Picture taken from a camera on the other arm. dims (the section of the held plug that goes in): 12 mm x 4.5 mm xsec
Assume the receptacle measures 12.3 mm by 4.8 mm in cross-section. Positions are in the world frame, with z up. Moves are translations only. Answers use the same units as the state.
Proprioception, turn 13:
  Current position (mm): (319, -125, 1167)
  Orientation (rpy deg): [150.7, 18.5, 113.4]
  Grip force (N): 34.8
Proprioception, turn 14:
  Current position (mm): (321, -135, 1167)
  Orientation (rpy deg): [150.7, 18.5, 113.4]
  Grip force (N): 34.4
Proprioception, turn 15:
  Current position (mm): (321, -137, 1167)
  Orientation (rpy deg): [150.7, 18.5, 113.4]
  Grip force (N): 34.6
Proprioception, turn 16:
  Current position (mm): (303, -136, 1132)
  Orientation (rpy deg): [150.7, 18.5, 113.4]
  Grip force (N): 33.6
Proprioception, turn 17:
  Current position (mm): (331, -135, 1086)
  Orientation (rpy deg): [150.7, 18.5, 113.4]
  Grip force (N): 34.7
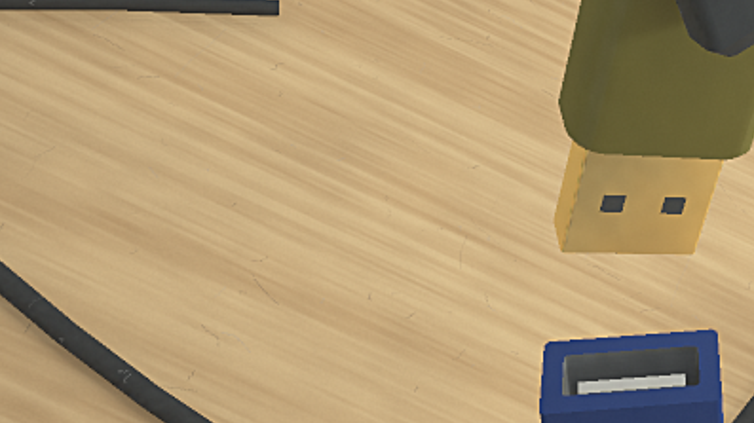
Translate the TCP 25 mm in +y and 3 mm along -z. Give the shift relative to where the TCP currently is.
(0, 25, -3)
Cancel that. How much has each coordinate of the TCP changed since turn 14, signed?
(10, 0, -81)
